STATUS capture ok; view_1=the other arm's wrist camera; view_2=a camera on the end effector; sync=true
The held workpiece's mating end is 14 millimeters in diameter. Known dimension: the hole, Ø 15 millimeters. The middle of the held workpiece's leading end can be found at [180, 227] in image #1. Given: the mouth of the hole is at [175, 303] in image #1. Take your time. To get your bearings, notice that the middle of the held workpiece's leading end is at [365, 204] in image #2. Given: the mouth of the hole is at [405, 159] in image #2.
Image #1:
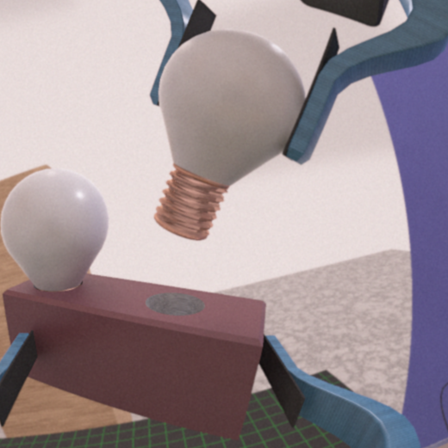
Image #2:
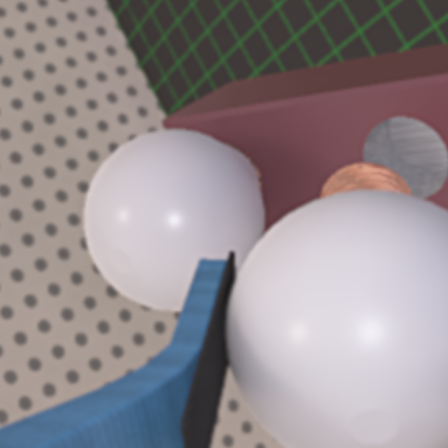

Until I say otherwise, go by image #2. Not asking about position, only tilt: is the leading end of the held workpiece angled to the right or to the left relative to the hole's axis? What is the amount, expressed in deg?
21 degrees left
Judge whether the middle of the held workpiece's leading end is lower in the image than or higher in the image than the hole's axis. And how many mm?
0.4 mm higher
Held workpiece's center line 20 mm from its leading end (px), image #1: [212, 147]
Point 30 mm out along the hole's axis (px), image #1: [181, 180]
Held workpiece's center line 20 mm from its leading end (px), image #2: [368, 275]
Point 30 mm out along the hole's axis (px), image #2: [337, 240]
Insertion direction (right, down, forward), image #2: [0.35, -0.35, 0.87]
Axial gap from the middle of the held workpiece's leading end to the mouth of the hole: 19.1 mm
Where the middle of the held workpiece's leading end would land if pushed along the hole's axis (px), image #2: [405, 157]
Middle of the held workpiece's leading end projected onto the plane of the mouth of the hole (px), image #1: [175, 302]
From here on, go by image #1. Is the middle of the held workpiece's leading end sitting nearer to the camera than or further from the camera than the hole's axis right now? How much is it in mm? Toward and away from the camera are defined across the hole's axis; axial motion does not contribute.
0.3 mm further
